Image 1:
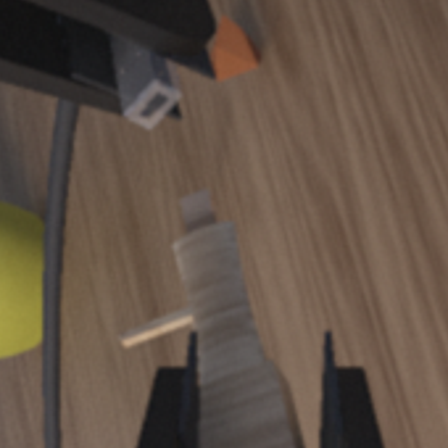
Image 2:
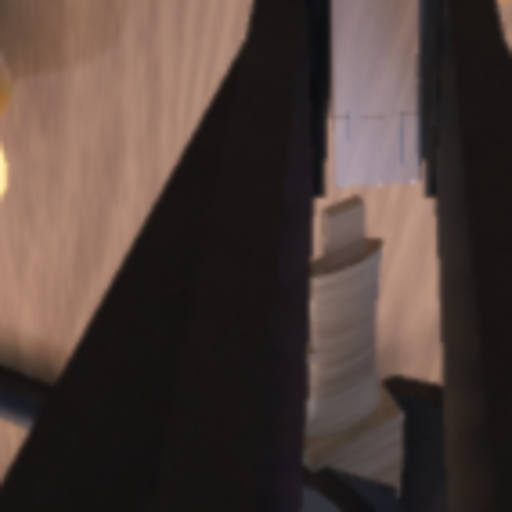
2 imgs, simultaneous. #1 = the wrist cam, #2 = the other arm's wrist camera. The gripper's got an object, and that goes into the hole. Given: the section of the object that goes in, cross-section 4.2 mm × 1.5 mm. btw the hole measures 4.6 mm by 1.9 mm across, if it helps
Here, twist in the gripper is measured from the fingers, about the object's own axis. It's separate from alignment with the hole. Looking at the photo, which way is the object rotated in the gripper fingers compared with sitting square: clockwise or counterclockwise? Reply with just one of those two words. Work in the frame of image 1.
counterclockwise
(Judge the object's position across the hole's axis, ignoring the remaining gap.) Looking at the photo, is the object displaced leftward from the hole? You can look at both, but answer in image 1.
No
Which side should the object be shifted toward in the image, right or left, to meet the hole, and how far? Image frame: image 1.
Left, 2.9 mm
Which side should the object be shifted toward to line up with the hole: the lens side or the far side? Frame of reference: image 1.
the lens side
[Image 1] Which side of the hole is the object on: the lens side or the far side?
the far side
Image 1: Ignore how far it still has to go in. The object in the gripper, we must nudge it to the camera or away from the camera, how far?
To the camera, 7.2 mm.
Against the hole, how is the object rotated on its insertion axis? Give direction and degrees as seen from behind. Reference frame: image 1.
Clockwise 27°
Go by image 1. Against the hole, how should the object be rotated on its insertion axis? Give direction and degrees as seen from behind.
Anticlockwise 27°
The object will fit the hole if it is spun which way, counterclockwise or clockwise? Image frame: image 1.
counterclockwise
